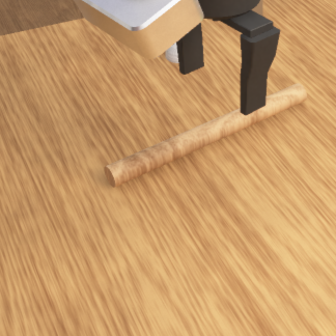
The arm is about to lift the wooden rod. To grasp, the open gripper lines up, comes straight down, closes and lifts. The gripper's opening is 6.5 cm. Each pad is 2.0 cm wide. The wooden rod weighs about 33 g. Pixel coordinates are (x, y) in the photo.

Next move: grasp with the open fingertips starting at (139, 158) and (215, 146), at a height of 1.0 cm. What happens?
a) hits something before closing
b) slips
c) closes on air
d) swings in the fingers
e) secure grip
a
